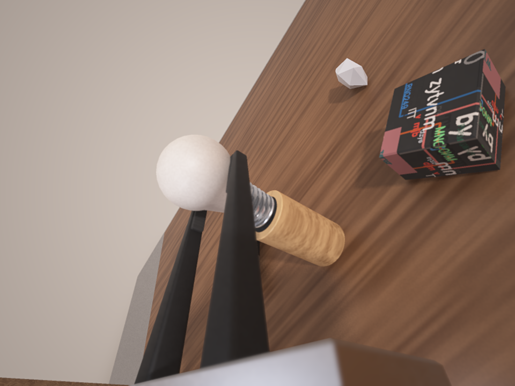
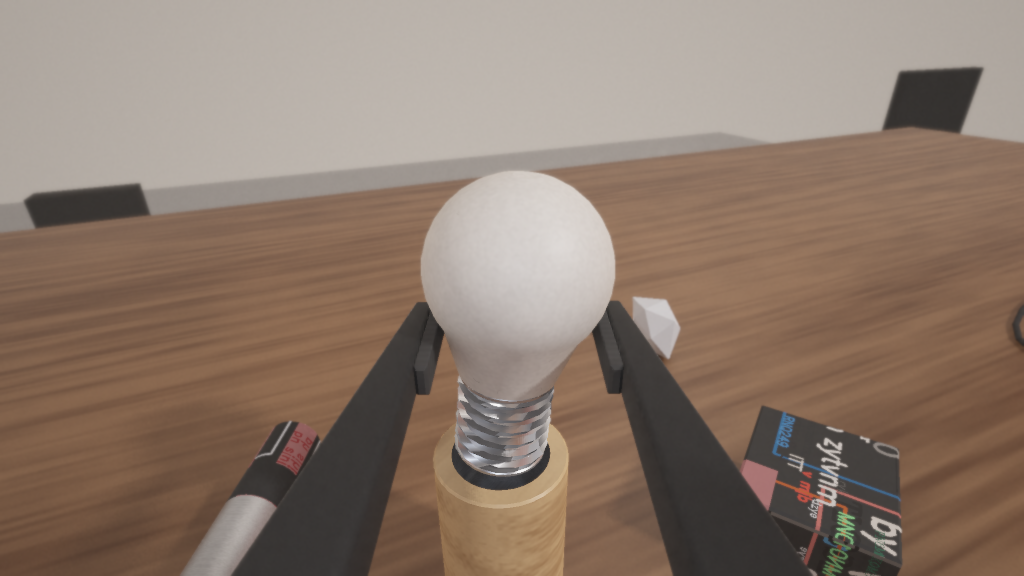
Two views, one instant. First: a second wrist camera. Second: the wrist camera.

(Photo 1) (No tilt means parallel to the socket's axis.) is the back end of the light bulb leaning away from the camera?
no
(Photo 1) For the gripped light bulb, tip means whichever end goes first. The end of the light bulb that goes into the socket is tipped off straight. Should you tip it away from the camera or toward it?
toward
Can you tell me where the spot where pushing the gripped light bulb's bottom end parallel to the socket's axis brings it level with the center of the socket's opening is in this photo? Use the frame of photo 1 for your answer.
(264, 212)
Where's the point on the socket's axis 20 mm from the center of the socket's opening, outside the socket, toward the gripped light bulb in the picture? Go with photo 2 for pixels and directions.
(498, 360)
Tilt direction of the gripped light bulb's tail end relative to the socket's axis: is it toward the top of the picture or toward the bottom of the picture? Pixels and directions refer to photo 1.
up
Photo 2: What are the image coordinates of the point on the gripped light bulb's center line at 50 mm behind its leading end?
(527, 175)
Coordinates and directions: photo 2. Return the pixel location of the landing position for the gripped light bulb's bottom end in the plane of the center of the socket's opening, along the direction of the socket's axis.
(500, 447)
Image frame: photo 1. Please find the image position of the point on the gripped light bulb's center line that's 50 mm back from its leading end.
(162, 153)
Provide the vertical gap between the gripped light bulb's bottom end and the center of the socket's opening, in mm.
0.9 mm
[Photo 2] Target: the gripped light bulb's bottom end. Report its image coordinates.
(500, 444)
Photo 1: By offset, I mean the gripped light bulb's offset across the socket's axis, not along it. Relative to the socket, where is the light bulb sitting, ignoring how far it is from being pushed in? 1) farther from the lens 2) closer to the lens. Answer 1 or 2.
1
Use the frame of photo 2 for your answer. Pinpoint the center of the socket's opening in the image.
(500, 451)
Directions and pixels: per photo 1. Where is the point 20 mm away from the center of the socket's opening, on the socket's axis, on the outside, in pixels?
(227, 196)
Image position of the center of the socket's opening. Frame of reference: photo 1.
(264, 213)
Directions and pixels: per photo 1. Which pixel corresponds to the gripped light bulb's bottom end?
(262, 211)
